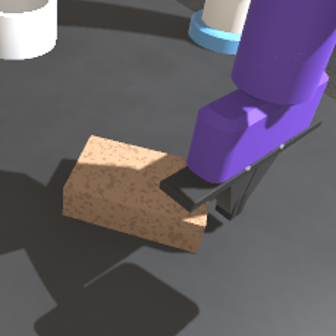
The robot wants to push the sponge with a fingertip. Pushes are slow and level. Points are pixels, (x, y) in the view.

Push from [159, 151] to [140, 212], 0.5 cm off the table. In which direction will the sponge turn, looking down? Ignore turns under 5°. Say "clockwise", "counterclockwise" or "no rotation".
clockwise
